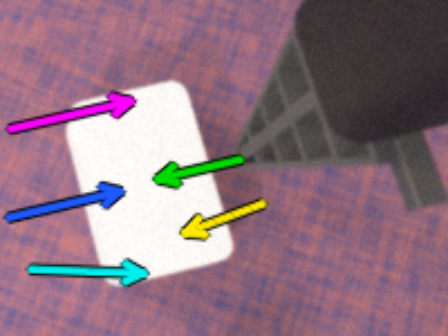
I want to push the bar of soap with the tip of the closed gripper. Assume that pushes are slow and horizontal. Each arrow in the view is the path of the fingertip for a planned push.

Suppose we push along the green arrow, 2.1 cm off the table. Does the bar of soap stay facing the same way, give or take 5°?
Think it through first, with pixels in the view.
The push goes from [240, 159] to [158, 178].
In the view, it goes mostly left.
The center of mass is at [144, 185]. Projected to the push's height, it's at [147, 181].
The push's line passes through the center of mass.
Pushing left, through the center of mass, slides it with almost no turn.
Answer: Yes.
